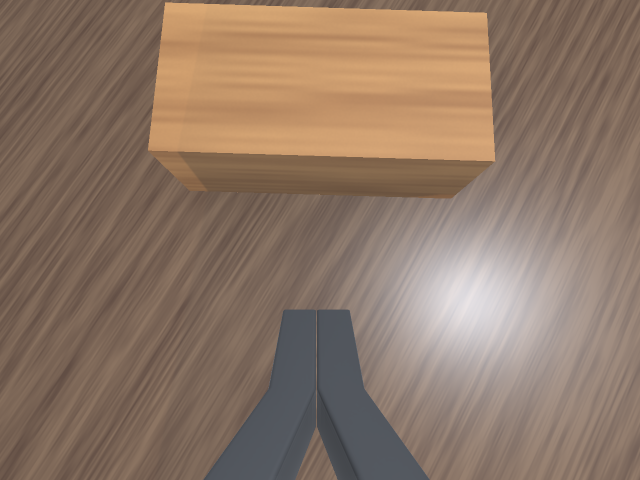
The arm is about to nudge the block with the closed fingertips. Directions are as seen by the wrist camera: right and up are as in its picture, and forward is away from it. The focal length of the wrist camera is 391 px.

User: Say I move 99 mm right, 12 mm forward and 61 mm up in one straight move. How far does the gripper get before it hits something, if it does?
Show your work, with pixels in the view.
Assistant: Path of the gripper's tip: (316, 332) to (618, 138)
Height above the table: 28 mm to 28 mm
Nothing is in the way.
Answer: All the way

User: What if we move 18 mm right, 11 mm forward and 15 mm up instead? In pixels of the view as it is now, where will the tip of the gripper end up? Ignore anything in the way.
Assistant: (372, 279)

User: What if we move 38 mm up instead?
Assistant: (316, 205)

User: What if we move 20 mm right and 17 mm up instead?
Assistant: (384, 274)

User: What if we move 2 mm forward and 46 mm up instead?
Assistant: (316, 180)

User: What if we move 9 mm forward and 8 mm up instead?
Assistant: (316, 302)

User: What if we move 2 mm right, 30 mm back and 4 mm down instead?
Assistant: (324, 383)

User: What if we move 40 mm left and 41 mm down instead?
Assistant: (183, 470)
